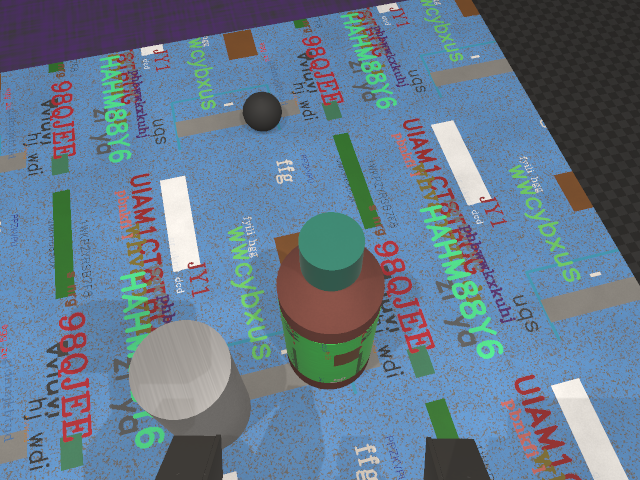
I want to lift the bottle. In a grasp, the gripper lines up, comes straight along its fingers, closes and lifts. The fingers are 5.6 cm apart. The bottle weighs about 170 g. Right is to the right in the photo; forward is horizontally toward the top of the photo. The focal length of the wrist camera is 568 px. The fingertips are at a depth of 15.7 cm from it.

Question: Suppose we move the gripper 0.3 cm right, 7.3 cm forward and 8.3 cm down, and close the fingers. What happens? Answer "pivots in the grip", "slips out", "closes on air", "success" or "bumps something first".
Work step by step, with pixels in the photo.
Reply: Open fingertips: (270, 318) and (390, 319)
Their height above the table: 9.6 cm
Way in: clear.
The fingers overlap it by 0.9 cm from their tips.
They meet a corner or a slope.
That's too steep for friction to hold.
Answer: slips out
